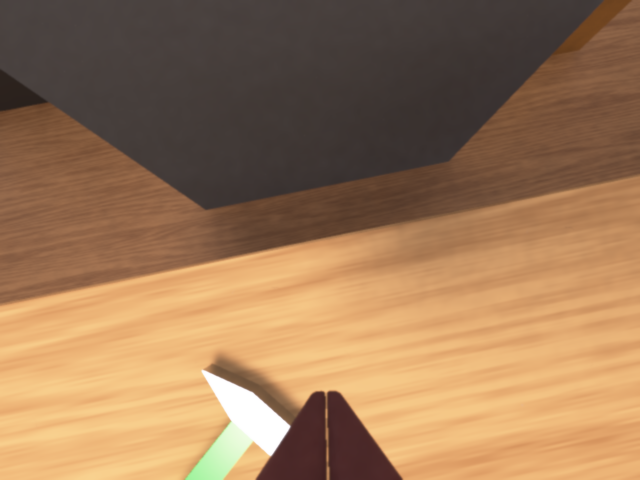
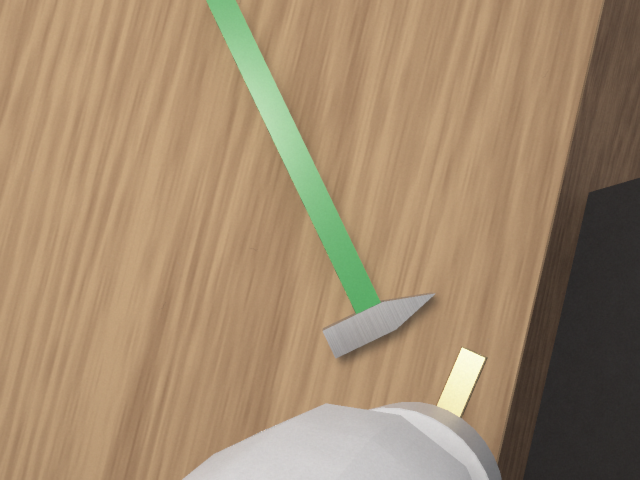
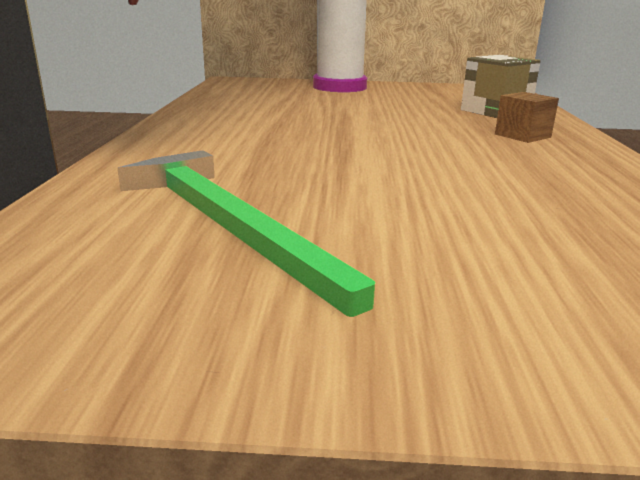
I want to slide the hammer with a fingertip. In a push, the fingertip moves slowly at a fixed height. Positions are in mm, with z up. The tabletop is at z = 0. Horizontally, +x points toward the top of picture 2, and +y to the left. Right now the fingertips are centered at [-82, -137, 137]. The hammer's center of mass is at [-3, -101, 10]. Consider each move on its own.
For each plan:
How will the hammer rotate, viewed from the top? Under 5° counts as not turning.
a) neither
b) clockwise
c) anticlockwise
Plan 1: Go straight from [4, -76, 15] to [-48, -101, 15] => c
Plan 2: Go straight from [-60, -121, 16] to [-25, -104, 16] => a
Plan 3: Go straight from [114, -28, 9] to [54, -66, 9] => a
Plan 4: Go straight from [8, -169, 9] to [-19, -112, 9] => b
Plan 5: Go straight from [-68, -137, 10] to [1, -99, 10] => a
